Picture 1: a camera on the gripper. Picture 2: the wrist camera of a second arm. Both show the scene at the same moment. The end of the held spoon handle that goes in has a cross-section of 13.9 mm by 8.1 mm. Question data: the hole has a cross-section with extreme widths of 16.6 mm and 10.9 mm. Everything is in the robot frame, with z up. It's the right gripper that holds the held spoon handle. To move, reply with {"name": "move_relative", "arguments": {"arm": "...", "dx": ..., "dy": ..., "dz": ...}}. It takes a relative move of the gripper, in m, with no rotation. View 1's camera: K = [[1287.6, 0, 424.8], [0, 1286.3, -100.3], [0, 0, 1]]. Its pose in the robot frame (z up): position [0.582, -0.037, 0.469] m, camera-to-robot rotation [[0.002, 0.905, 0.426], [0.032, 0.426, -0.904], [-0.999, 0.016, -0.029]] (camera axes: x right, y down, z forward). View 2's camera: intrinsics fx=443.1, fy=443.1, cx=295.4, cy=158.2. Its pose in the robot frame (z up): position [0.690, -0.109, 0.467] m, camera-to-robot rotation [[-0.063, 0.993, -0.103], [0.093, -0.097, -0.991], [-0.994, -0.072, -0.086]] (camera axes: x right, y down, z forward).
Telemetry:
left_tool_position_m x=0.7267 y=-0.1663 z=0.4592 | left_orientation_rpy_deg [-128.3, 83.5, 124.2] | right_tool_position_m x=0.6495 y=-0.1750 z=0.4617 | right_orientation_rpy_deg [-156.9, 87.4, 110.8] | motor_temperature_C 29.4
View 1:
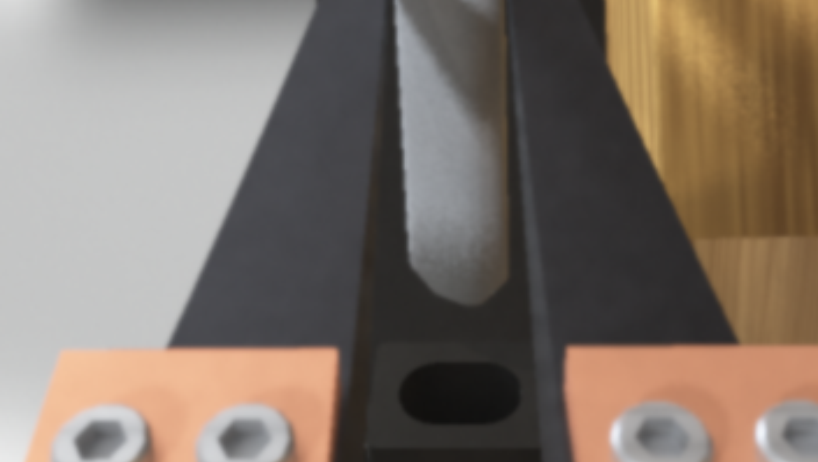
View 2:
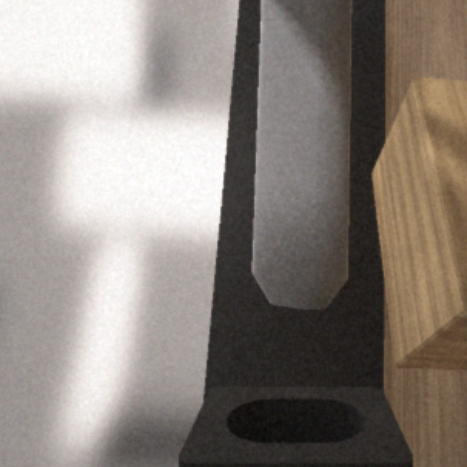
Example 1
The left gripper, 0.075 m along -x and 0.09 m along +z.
{"name": "move_relative", "arguments": {"arm": "left", "dx": -0.0750, "dy": 0.0000, "dz": 0.0900}}
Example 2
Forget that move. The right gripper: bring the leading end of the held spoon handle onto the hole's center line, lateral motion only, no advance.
{"name": "move_relative", "arguments": {"arm": "right", "dx": 0.0001, "dy": 0.0068, "dz": 0.0009}}
